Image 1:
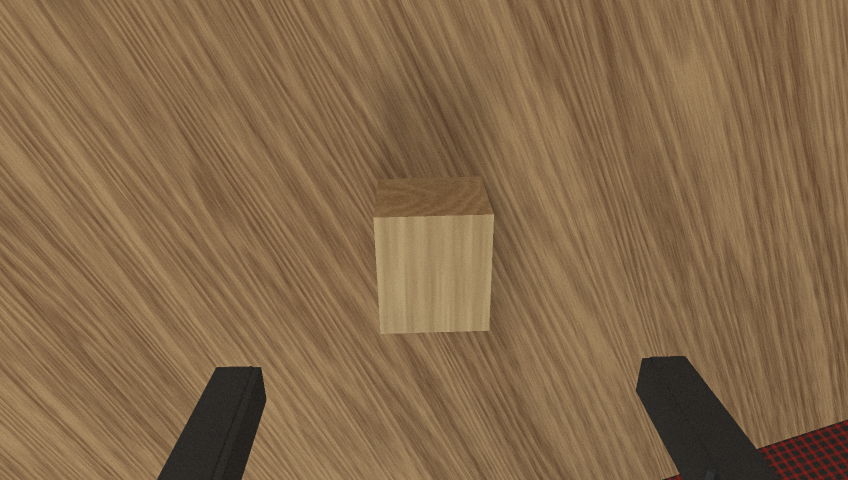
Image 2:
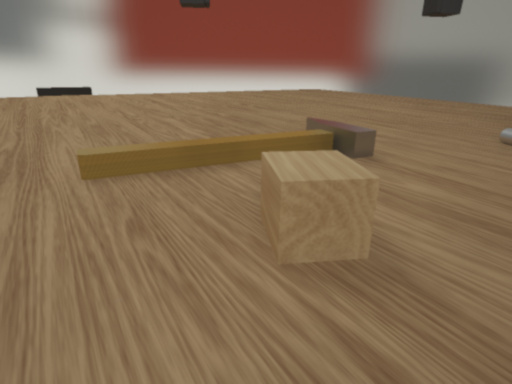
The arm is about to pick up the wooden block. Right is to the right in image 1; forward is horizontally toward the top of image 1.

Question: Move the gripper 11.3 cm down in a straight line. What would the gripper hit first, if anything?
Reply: The table
